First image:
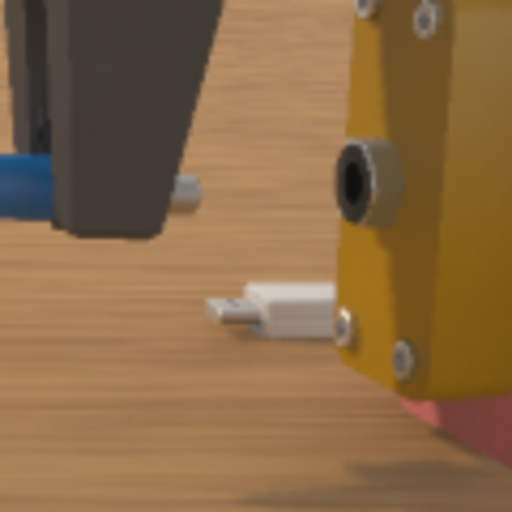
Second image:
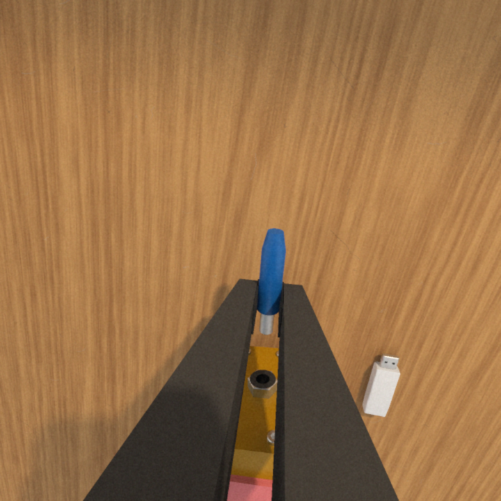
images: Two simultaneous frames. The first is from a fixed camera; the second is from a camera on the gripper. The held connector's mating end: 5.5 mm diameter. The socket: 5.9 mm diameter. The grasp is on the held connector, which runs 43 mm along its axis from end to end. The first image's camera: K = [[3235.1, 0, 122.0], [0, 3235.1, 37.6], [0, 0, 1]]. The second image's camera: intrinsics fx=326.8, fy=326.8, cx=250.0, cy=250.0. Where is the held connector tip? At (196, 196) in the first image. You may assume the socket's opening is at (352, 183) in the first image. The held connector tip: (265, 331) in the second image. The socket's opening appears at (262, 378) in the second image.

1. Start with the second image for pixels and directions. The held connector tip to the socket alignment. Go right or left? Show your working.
Tip at (265, 331), socket at (262, 378)
Gap along the axis ≈ 22.4 mm
Pushed straight in, it lands at (265, 376)
Its miss has a component of 3.1 px right
Scale that way ≈ 2.37 px/mm
Offset = 3.1 / 2.37 = 1.3 mm
Final answer: left
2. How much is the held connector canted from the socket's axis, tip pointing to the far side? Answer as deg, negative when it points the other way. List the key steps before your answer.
If it were straight, the held connector would be seen about 55° from end-on
It's seen about 52° from end-on
Its rear end leans 55 - 52 = 3° to the near side, so its tip points to the far side
Final answer: +3
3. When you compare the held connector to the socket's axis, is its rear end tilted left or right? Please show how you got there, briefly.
Tip at (265, 331)
30 mm back along its center line: (272, 264)
If it were straight, that would be at (265, 262)
The difference has a component of 6.5 px right
At about 2.75 px/mm, that's 6.5 / 2.75 = 2.4 mm
Its rear end leans asin(2.4 / 30) = 5° that way, so its tip points left
Final answer: right
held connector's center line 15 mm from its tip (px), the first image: (89, 190)
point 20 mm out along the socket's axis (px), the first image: (217, 186)
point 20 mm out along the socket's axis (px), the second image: (262, 338)
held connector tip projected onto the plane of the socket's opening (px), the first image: (348, 192)
